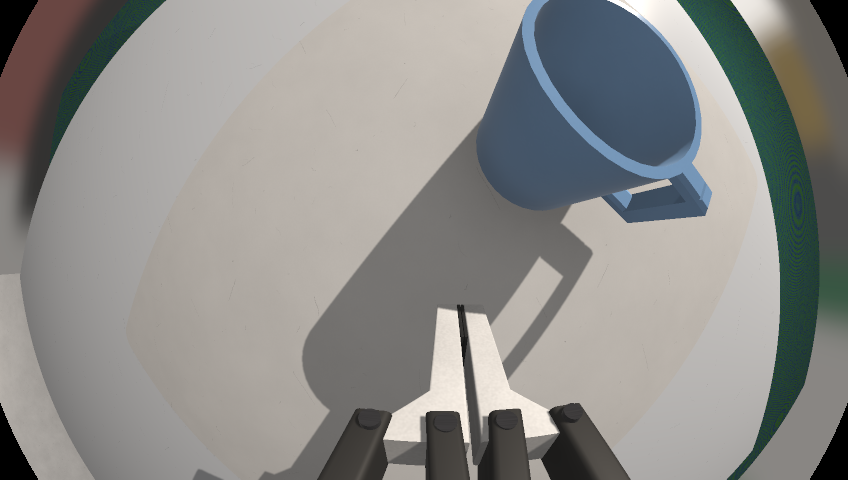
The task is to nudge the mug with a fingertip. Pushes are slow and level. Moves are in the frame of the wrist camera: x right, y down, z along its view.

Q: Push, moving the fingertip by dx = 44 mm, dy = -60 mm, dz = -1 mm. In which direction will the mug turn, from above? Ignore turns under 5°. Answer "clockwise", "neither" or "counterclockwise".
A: neither
